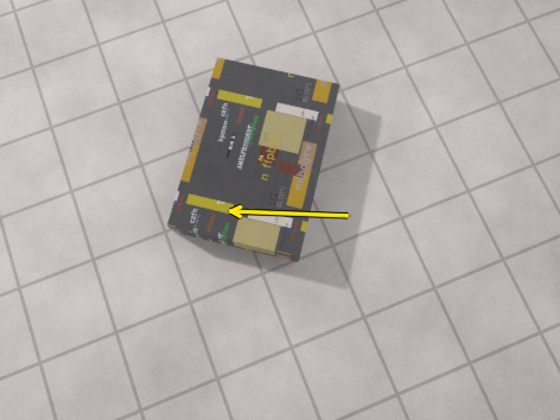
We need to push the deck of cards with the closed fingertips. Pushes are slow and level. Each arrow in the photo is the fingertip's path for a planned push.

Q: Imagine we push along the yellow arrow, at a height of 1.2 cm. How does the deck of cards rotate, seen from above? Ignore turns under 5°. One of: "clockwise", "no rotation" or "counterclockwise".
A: clockwise
